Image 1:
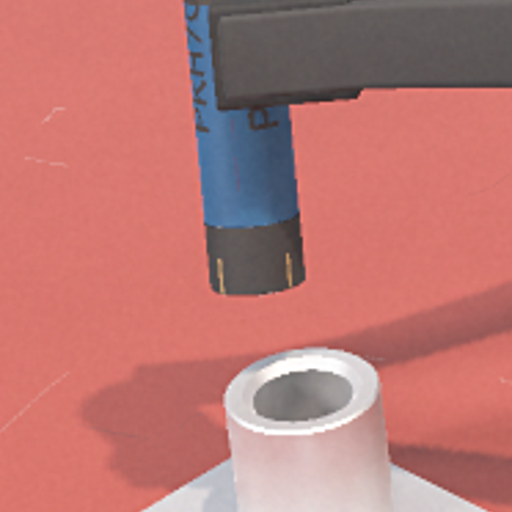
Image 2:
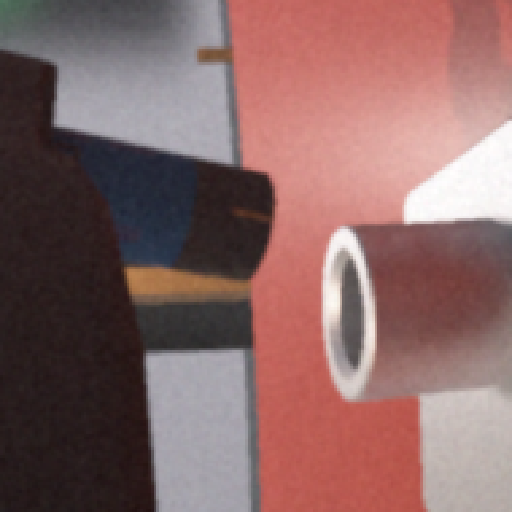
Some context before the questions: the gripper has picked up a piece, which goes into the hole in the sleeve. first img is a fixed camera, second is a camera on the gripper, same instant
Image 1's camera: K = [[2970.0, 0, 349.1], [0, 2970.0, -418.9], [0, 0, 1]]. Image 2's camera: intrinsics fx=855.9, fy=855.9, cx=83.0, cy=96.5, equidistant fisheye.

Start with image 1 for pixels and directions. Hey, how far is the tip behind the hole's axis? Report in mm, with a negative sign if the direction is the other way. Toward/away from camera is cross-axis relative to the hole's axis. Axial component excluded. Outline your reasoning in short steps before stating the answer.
Image 1: tip at (258, 285), hole at (302, 388)
Image 2: tip at (255, 228), hole at (344, 313)
Let g be the gap along the axis, d the offset away from image 1's camera, and s the offset to the right in image 1
s ≈ -4.5 mm
In image 1 it looks 15.6 mm out along the axis: 0.86 g + 0.51 d = 15.6
In image 2 it looks -11.4 mm across the axis (down is positive): -0.83 d + 0.56 s = -11.4
Solving: g = 11.8 mm, d = 10.7 mm
Final answer: 10.7
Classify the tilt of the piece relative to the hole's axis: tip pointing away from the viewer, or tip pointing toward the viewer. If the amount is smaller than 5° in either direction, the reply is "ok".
toward
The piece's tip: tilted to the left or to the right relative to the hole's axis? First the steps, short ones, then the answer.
Tip at (258, 285)
20 mm back along its center line: (245, 151)
If it were straight, that would be at (243, 163)
The difference has a component of 4.0 px to the right
At about 6.77 px/mm, that's 4.0 / 6.77 = 0.6 mm
Its rear end leans asin(0.6 / 20) = 2° that way, so its tip points to the left
Final answer: left
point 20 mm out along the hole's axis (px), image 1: (287, 266)
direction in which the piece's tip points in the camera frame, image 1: [0.09, 1.00, 0.01]
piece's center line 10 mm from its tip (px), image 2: (180, 212)
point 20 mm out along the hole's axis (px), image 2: (191, 321)
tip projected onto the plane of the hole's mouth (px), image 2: (345, 224)
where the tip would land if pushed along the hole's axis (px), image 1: (267, 354)
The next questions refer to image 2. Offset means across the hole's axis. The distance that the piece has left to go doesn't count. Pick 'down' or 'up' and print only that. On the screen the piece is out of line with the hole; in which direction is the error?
up
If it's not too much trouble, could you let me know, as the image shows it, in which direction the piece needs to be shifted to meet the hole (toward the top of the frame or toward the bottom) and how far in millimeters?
Toward the bottom of the frame, 11.5 mm
